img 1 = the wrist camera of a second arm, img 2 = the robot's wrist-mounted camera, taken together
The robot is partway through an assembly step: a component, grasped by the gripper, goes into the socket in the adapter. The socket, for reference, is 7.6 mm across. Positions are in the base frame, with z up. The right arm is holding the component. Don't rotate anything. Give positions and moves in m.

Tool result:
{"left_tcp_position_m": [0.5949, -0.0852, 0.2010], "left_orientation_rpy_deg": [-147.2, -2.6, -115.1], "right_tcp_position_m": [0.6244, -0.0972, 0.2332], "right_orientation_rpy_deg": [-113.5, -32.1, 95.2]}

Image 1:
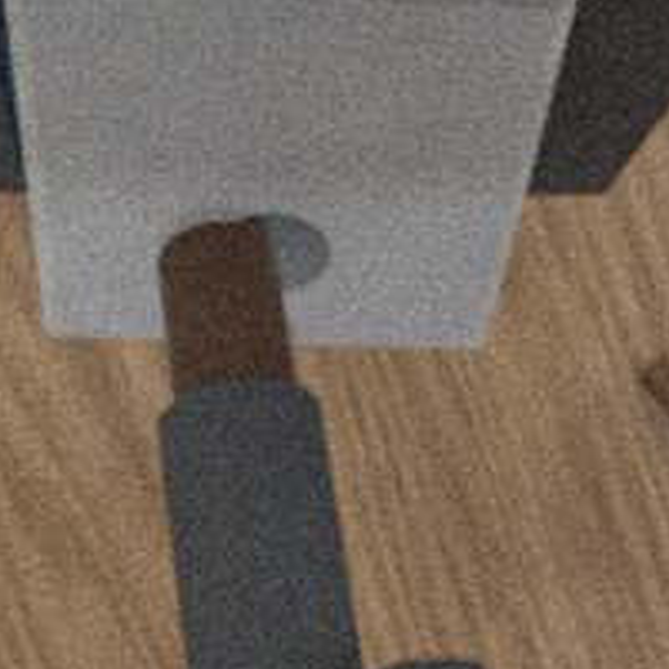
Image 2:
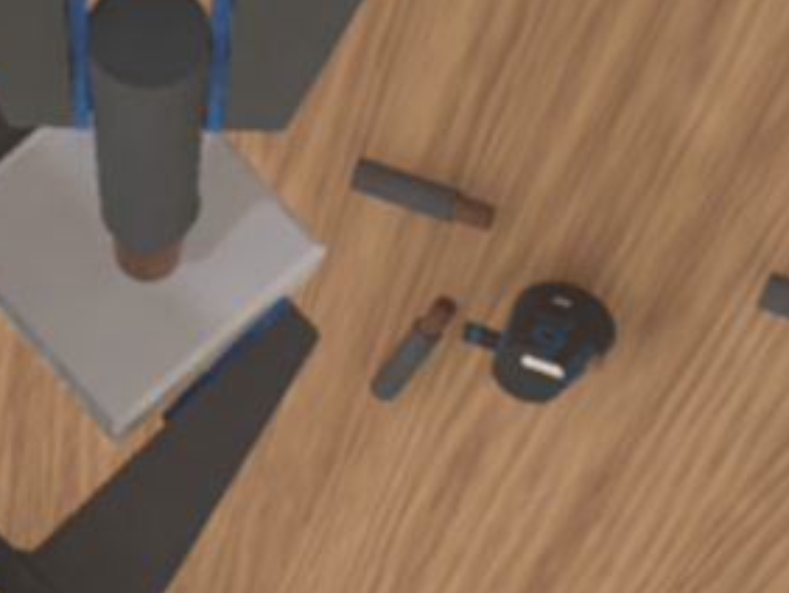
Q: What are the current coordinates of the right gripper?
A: [0.6244, -0.0972, 0.2332]
